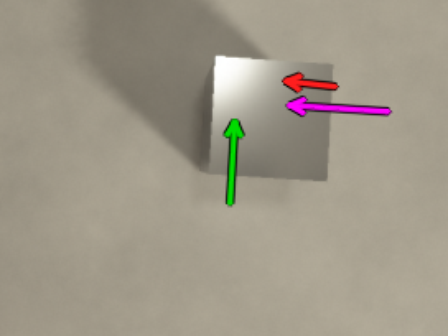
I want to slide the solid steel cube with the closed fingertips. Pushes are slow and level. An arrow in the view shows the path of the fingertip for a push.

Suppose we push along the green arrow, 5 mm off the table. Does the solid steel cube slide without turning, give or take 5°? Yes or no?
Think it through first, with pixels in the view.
The push goes from [230, 203] to [234, 121].
In the view, it goes mostly up.
The center of mass is at [258, 124]. Projected to the push's height, it's at [249, 127].
The push's line passes left of the center of mass.
Pushing up, left of the center of mass, turns it clockwise.
Answer: No
